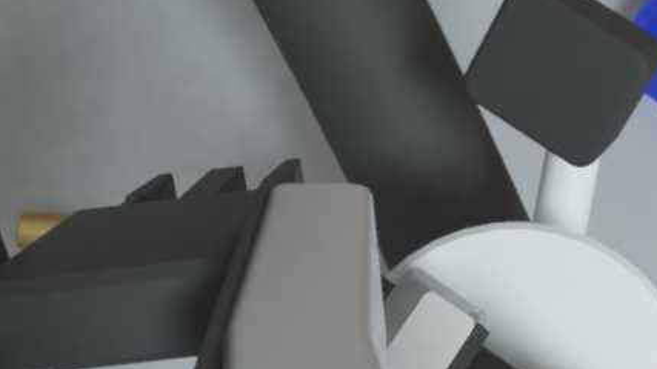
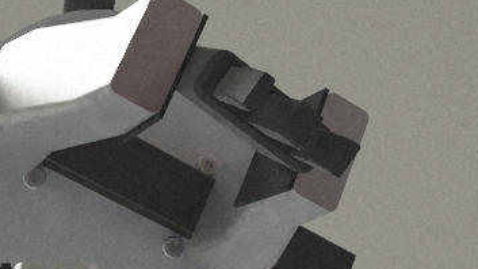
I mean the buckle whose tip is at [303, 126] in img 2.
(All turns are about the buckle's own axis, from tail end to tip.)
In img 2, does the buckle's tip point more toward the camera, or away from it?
Toward
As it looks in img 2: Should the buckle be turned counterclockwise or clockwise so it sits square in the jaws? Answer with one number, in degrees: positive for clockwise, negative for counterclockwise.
-7
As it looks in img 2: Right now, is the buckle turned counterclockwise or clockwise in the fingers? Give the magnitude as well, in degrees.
Clockwise, 7°
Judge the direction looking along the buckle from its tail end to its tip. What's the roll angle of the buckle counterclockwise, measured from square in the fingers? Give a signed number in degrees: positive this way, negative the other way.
7
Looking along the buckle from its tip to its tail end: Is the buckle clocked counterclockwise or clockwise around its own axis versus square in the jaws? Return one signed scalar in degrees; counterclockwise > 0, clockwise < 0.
-7
